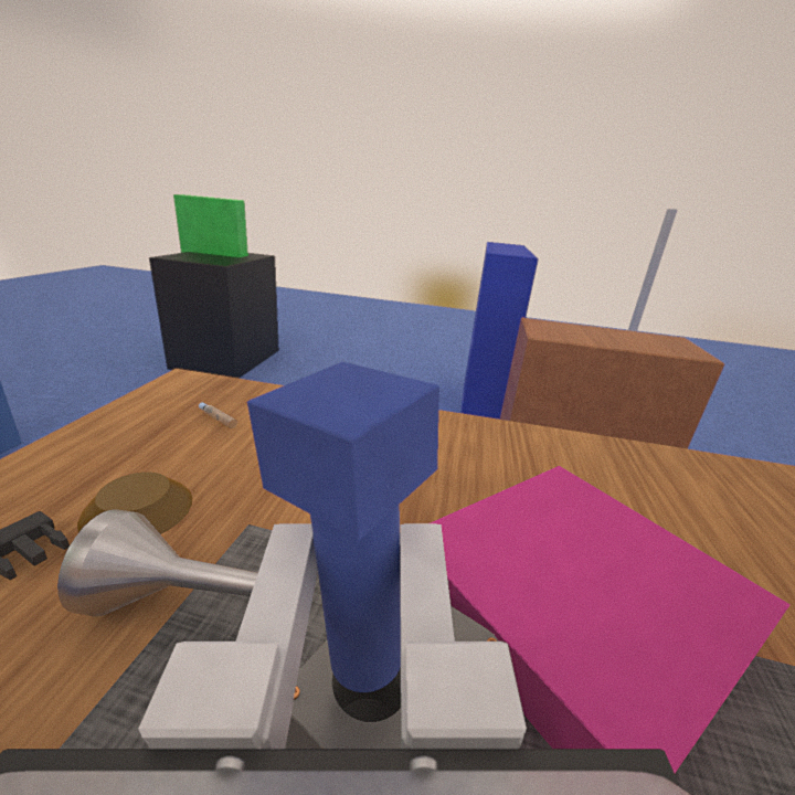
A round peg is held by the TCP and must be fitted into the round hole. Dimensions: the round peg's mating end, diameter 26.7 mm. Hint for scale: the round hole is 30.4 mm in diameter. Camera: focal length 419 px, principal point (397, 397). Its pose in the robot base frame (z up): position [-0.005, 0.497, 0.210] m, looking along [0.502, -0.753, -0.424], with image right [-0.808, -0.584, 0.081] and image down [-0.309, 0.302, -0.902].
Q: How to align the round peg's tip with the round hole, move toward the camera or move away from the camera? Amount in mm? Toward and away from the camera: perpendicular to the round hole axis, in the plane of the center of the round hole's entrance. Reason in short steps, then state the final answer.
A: Lower end at (366, 654), round hole at (371, 678)
Gap along the axis ≈ 16.6 mm
Pushed straight in, it lands at (364, 681)
Its miss has a component of 4.1 px toward the camera
Scale that way ≈ 2.69 px/mm
Offset = 4.1 / 2.69 = 1.5 mm
=> away, 1.5 mm
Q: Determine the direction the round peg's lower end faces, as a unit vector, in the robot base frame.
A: [-0.09, -0.05, -0.99]
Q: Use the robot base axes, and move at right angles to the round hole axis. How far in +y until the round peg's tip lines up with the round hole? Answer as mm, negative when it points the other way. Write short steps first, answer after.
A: Move right ≈ 2.5 mm, along [-0.82, -0.57, 0.00]
Move away from the camera ≈ 1.5 mm, along [0.57, -0.82, 0.00]
y: 2.5 × -0.57 + 1.5 × -0.82 = -2.7 mm
=> -2.7
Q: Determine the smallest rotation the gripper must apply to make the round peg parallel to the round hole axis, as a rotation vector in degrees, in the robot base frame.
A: [3, -5, 0]
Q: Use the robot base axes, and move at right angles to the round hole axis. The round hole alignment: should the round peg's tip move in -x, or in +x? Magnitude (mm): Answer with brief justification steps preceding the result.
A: Move right ≈ 2.5 mm, along [-0.82, -0.57, 0.00]
Move away from the camera ≈ 1.5 mm, along [0.57, -0.82, 0.00]
x: 2.5 × -0.82 + 1.5 × 0.57 = -1.2 mm
=> -x, 1.2 mm
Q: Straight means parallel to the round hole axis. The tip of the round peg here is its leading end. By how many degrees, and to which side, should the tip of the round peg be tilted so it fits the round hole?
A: 6° to the left
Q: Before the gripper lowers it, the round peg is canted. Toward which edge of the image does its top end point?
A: Left
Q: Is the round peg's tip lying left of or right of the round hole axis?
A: left
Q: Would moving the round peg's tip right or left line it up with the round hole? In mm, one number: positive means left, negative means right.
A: -2.5
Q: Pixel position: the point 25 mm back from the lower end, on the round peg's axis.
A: (362, 606)
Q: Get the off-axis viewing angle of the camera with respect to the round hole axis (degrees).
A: 31°
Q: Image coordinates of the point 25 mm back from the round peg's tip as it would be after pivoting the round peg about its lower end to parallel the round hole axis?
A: (370, 607)
